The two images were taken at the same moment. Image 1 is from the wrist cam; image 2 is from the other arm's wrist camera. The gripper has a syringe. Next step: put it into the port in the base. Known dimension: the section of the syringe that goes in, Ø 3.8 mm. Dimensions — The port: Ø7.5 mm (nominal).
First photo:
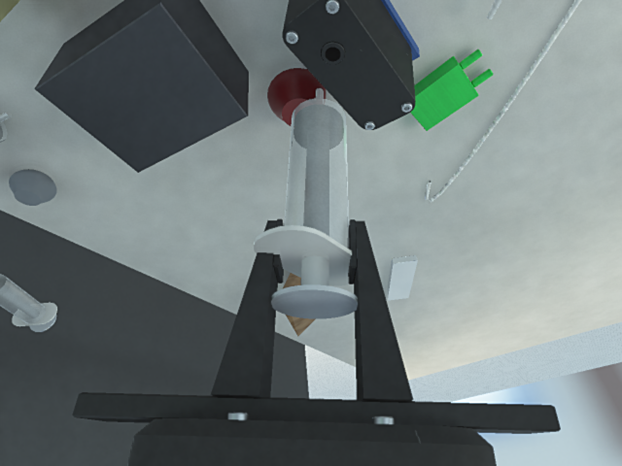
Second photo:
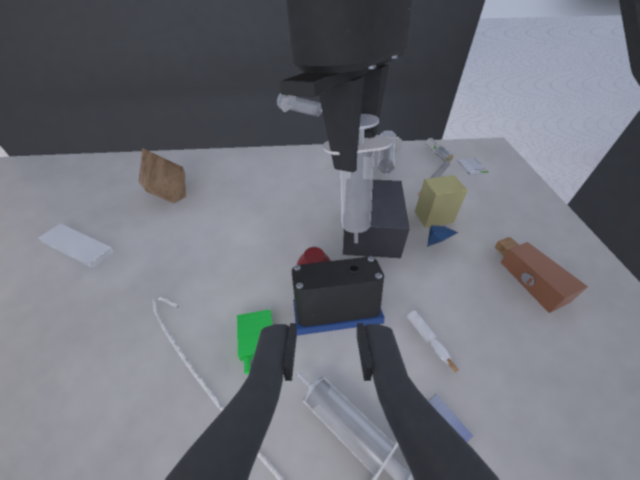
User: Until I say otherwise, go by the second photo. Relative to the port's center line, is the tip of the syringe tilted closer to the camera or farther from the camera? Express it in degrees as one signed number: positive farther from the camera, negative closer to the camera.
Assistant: 3
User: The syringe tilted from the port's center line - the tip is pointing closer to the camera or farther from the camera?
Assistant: Farther
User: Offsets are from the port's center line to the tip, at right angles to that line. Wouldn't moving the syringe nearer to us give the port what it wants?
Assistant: Yes
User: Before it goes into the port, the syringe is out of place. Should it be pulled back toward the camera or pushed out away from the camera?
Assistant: Pulled back
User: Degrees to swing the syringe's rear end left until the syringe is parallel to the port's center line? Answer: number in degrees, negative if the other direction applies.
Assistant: -1
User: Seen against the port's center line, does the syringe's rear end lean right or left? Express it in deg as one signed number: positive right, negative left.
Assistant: -1
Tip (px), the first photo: [319, 91]
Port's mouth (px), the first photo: [332, 54]
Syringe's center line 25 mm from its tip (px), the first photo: [318, 133]
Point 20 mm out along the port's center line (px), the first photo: [330, 83]
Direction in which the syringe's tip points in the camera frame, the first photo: [0.03, -0.87, 0.50]
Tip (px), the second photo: [355, 242]
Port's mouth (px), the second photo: [354, 268]
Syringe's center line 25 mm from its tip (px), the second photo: [356, 216]
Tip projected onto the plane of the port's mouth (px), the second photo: [355, 264]
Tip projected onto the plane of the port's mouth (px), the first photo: [323, 56]
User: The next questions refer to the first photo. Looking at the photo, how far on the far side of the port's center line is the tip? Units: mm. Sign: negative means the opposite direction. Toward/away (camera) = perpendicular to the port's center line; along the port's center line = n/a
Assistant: 1.5
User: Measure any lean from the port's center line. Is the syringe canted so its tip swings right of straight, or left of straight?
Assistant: Left
